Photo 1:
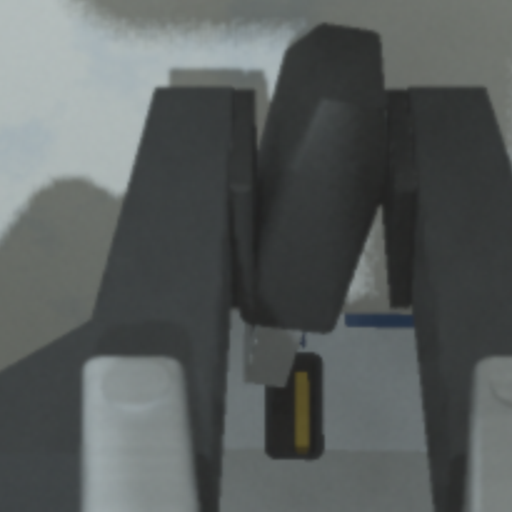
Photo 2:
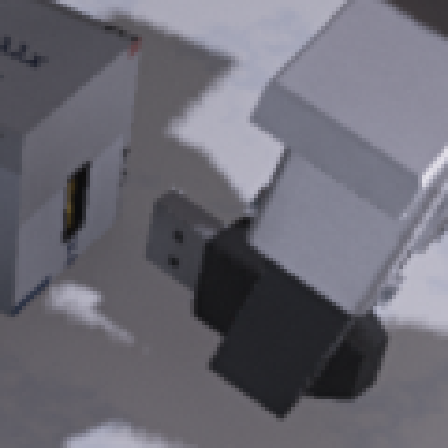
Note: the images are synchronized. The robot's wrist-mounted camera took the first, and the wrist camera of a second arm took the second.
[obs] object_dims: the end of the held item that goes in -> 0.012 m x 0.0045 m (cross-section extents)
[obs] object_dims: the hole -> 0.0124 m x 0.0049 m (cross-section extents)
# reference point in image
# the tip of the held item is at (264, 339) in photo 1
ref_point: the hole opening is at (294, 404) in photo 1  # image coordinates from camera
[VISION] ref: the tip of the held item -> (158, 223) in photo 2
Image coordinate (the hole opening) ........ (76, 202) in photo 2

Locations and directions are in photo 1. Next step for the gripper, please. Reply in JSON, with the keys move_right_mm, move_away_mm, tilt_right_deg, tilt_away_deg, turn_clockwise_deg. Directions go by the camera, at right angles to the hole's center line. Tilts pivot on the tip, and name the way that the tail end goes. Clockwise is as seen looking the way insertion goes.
{"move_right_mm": 3.6, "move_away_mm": 0.2, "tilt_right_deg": -10, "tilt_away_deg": -3, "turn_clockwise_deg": 0}
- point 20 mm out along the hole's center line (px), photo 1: (300, 299)
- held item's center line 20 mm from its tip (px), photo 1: (302, 216)
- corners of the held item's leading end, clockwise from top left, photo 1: (244, 293), (285, 298), (285, 388), (242, 383)
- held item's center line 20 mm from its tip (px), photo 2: (258, 292)
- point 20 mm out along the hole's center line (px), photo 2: (186, 255)
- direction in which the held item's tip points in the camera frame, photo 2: [-0.66, -0.55, 0.51]
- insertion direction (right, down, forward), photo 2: [-0.78, -0.43, 0.46]
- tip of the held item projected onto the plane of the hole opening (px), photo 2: (89, 190)
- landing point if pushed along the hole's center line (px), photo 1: (262, 404)

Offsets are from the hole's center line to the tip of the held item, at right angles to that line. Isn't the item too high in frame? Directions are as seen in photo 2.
Yes

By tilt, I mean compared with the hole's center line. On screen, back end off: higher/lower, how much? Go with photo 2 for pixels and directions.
Lower, 9°
